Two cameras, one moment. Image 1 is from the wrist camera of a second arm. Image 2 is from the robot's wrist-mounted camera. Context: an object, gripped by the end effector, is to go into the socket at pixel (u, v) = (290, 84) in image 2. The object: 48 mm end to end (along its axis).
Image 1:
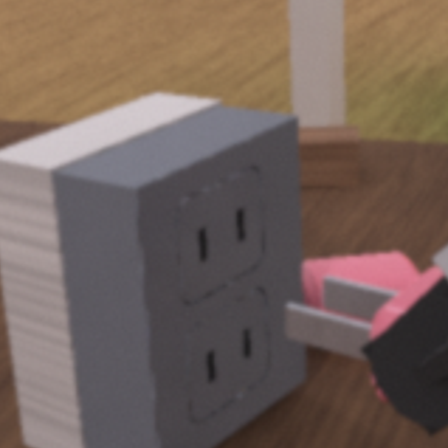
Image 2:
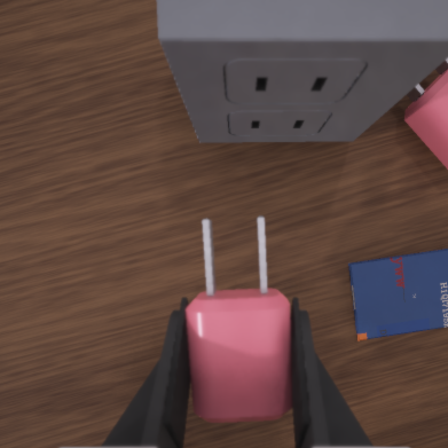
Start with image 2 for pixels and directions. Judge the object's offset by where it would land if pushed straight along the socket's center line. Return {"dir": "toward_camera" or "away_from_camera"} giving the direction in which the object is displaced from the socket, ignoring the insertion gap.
{"dir": "away_from_camera"}

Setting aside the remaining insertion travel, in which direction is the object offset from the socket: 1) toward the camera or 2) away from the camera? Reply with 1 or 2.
2

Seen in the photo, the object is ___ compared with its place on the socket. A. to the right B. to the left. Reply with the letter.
B

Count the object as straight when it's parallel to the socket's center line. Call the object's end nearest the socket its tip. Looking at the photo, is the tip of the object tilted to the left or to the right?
To the left.

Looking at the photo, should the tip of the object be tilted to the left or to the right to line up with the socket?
To the right.
